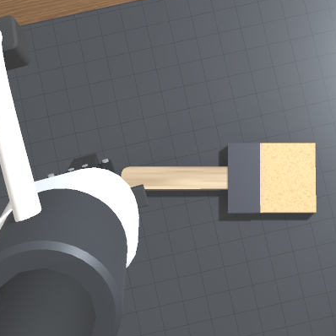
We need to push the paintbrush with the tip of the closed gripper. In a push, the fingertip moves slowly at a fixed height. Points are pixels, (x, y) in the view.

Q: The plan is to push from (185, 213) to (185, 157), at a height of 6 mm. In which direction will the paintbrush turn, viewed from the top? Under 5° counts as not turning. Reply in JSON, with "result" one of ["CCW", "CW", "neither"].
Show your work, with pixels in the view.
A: In the view, it goes mostly up.
The center of mass is at (238, 178).
The push's line passes left of the center of mass.
Pushing up, left of the center of mass, turns it clockwise.
Answer: {"result": "CW"}
